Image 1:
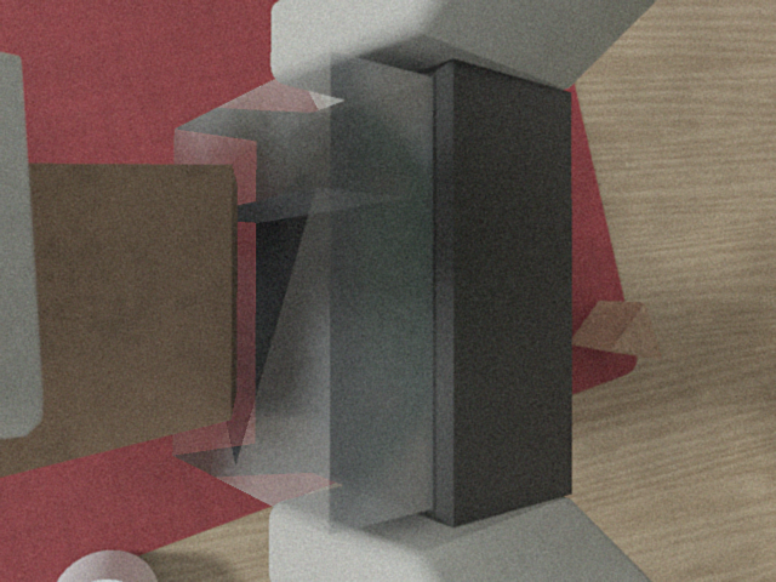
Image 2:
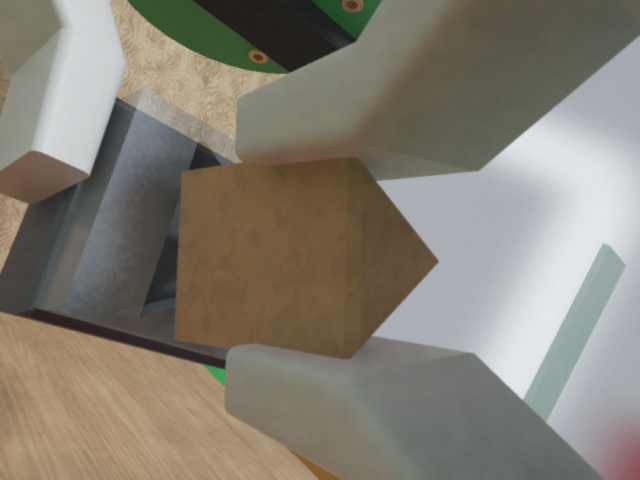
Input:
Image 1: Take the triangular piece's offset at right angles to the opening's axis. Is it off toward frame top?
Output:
Yes
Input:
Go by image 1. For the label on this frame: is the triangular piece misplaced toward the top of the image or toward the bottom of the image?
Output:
Top
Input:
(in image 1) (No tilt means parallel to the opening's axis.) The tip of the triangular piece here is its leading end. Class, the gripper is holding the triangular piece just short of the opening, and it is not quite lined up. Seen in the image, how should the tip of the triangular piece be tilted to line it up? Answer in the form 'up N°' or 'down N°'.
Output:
down 6°
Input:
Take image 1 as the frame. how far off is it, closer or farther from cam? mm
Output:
farther, 2.9 mm
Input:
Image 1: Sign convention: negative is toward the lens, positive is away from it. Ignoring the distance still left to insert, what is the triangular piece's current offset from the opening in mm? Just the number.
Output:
2.9
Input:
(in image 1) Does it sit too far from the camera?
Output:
Yes.
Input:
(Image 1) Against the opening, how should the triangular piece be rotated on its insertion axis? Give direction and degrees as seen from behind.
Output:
Clockwise 17°
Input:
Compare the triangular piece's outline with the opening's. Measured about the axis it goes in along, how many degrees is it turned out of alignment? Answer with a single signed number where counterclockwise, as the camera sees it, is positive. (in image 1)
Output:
+17 degrees
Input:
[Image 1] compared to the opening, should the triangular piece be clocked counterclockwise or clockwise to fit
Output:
clockwise
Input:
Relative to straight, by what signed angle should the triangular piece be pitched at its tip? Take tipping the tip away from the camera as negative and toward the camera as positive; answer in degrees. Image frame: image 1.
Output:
+2°
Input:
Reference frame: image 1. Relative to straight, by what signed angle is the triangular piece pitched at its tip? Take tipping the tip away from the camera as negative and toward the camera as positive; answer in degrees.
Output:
-2°
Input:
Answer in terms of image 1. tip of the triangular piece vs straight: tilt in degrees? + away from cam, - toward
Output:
+2°
